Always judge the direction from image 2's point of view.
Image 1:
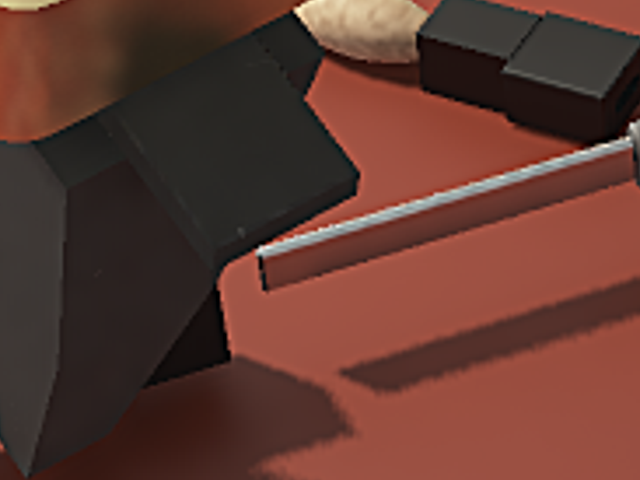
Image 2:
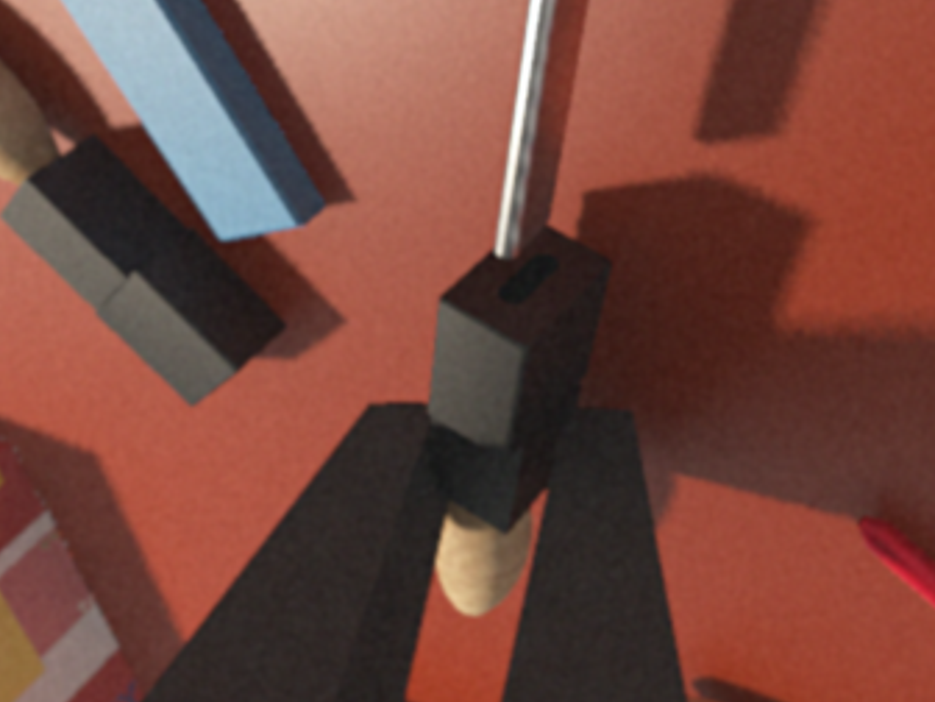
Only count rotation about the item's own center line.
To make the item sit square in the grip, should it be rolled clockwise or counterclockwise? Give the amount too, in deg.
26° counterclockwise

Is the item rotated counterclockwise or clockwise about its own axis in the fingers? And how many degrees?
26° clockwise

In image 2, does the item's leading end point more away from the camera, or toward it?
Toward
